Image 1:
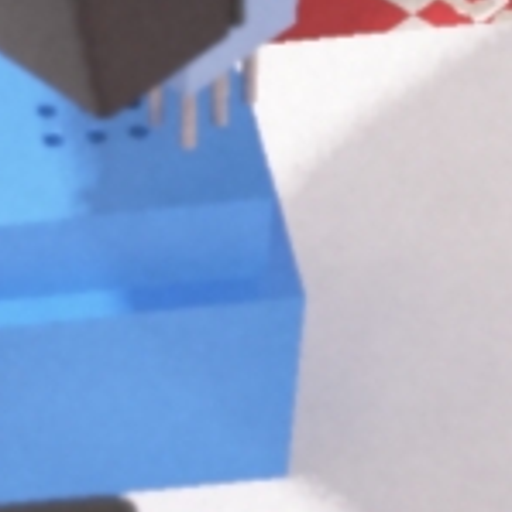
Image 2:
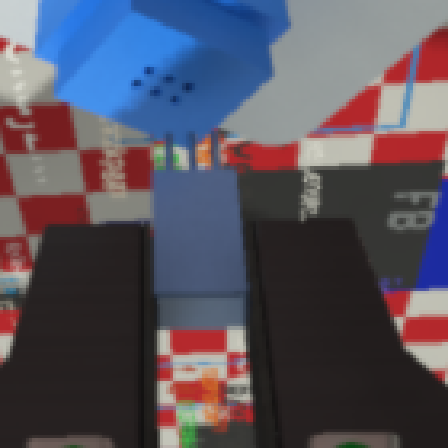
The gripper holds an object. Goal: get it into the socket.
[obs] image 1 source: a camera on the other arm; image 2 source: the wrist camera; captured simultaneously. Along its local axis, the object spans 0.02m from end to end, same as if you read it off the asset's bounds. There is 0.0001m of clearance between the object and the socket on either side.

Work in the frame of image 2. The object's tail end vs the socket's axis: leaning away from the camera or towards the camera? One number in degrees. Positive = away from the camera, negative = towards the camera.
-2
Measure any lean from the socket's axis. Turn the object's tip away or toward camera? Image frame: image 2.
toward
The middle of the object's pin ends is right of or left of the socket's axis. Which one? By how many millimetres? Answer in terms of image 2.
right, 2.7 mm
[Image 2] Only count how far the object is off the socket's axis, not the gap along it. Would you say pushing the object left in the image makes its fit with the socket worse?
No
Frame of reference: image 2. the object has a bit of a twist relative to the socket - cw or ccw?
ccw
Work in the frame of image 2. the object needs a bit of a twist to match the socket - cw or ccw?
cw
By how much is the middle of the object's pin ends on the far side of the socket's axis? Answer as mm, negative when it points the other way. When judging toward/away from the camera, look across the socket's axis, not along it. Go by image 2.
6.1
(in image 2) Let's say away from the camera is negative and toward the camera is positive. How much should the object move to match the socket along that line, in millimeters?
+6.1 mm
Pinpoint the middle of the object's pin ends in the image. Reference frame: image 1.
(202,110)
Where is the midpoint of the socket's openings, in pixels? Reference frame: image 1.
(92,119)
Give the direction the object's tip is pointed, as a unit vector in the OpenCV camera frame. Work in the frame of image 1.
[0.12, 0.69, 0.71]
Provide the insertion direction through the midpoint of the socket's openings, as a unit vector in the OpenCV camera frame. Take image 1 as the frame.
[0.08, 0.68, 0.73]
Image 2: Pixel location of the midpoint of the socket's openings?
(163,86)
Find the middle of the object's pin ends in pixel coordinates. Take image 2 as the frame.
(191,142)
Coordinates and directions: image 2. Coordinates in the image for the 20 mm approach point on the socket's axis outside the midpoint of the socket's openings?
(172,255)
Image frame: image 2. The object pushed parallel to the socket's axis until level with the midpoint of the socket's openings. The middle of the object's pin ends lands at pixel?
(189,120)
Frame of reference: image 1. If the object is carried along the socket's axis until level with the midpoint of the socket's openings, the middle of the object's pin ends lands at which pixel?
(200,147)
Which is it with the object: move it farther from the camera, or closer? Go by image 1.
Move it farther from the camera, 2.1 mm.
